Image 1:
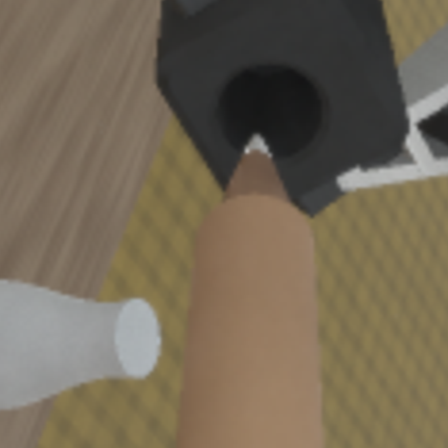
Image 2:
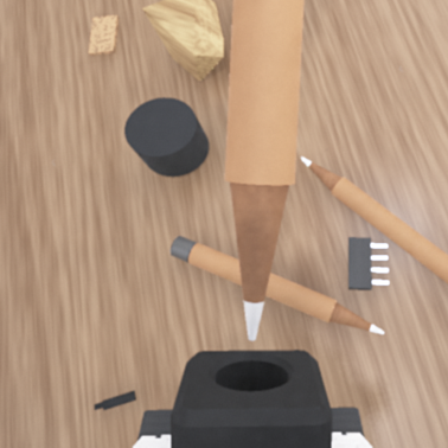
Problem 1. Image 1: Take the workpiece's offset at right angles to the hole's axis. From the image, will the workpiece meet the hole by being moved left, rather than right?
No

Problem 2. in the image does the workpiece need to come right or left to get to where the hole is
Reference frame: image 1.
right

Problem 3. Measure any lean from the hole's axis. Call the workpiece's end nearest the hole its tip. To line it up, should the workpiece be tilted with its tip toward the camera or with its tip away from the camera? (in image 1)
Tilt it 2° with its tip toward the camera.

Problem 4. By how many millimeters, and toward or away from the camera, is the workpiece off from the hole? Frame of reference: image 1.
1 mm away from the camera.
